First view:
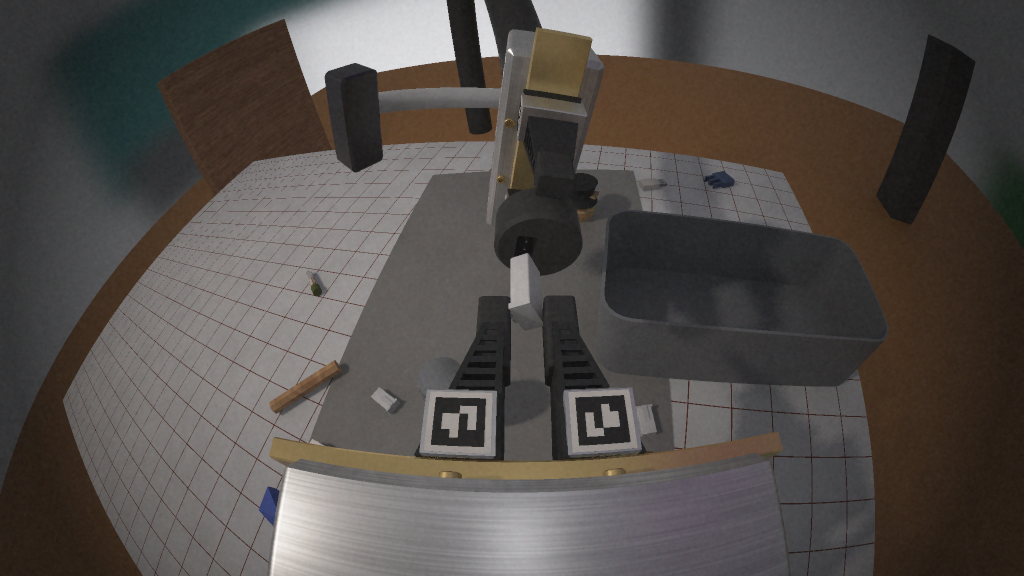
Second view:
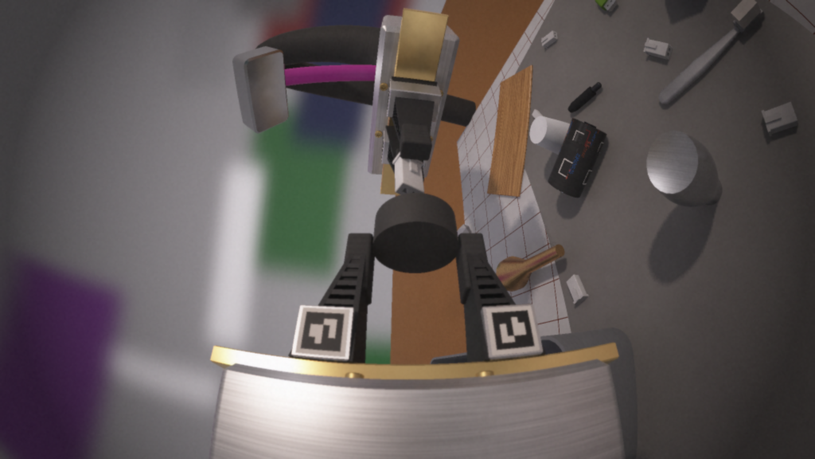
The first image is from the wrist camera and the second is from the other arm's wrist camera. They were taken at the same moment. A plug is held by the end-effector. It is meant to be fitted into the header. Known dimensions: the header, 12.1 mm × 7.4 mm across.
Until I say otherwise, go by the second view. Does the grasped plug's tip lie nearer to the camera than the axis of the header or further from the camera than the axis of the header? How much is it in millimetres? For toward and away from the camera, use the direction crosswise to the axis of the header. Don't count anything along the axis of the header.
0.5 mm nearer
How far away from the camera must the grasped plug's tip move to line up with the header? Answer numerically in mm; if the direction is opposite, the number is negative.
0.5
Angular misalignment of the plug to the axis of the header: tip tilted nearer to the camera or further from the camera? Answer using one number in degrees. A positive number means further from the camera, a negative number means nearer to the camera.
0
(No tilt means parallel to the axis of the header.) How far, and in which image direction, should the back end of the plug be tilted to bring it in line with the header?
2° to the right
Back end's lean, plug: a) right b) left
b
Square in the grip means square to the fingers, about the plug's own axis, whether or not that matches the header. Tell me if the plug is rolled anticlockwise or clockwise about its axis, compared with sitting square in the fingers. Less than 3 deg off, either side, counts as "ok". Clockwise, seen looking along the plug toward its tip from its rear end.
anticlockwise
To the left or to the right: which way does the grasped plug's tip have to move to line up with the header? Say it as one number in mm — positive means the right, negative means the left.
2.4
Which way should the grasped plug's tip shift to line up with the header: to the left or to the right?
right
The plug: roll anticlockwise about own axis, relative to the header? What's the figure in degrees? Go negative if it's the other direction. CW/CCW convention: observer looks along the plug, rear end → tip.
32
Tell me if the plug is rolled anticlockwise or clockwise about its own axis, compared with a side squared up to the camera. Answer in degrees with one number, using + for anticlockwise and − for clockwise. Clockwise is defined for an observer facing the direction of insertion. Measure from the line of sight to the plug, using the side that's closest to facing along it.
35
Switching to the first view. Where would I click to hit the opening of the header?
(525, 248)
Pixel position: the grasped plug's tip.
(525, 265)
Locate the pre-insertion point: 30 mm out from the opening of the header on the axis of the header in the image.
(526, 315)
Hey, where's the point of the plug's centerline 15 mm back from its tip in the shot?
(526, 299)
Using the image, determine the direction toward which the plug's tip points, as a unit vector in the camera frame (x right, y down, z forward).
[0.00, -0.76, 0.65]
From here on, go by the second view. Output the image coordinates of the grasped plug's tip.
(409, 192)
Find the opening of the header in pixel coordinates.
(415, 211)
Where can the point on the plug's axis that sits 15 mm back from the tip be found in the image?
(408, 171)
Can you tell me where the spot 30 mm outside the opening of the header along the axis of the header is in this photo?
(414, 166)
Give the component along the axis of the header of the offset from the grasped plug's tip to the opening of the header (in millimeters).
10.9
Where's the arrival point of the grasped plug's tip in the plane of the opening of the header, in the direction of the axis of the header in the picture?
(410, 210)
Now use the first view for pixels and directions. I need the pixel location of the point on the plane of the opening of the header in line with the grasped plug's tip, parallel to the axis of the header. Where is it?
(525, 243)
